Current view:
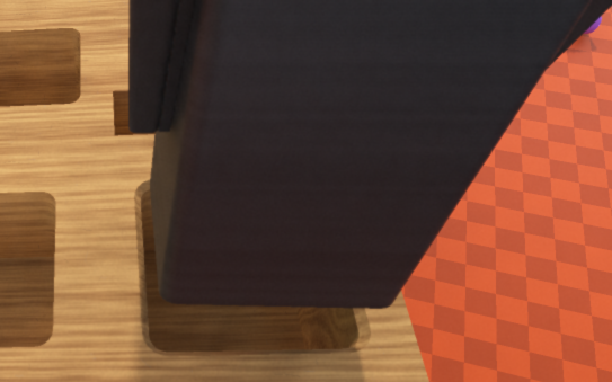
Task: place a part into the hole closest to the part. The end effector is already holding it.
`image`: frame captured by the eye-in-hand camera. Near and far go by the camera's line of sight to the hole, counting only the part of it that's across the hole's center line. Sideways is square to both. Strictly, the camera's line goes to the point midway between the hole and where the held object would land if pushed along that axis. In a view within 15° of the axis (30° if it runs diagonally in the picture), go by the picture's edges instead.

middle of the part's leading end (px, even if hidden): [255, 235]
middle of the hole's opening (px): [243, 257]
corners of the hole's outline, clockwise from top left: [140, 184], [323, 177], [366, 345], [150, 349]
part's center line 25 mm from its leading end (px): [284, 144]
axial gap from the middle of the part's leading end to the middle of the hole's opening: 10 mm
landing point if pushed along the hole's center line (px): [245, 257]
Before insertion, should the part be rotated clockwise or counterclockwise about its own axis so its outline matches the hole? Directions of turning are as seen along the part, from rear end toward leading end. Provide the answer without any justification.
counterclockwise
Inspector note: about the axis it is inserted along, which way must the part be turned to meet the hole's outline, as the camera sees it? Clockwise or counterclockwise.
counterclockwise
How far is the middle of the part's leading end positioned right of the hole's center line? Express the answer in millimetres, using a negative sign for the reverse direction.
1
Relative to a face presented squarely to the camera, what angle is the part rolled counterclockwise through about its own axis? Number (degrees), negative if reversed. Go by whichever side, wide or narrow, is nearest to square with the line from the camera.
20.6
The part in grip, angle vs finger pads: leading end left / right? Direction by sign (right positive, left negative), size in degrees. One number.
0.5
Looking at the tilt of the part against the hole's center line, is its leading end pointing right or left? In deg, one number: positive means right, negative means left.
5.9
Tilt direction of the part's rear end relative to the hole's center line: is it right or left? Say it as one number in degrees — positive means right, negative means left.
-5.9
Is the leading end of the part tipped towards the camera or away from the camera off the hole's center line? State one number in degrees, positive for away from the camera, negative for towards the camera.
-15.6
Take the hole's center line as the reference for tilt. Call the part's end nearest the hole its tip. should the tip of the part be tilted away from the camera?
yes
